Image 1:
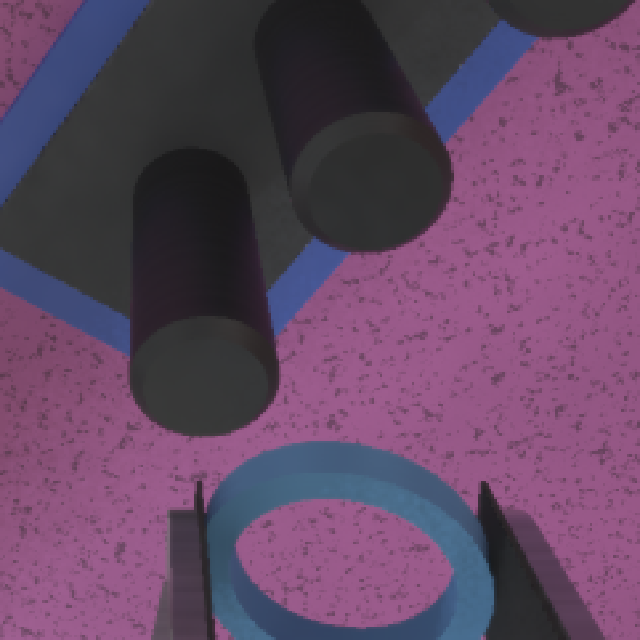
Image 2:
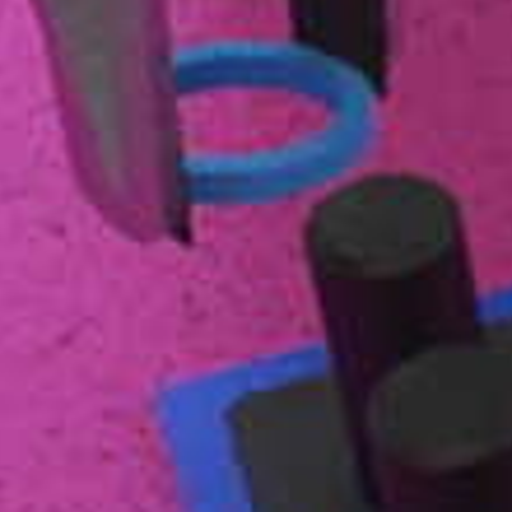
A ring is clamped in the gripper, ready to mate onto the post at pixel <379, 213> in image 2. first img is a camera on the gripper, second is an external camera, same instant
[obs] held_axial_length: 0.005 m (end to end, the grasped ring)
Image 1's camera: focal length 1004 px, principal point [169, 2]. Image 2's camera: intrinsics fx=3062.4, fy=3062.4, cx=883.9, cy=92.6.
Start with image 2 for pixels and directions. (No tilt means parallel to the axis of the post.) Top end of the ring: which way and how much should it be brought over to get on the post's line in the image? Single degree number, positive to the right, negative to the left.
-9°

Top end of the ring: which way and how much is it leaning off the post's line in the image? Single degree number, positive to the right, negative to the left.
9°

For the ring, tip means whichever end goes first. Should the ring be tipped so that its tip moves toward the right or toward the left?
Its tip should move toward the right.

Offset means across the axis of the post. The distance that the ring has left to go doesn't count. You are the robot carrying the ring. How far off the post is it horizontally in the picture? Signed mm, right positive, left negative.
-15 mm

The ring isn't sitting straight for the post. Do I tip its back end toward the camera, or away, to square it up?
Toward

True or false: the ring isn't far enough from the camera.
True
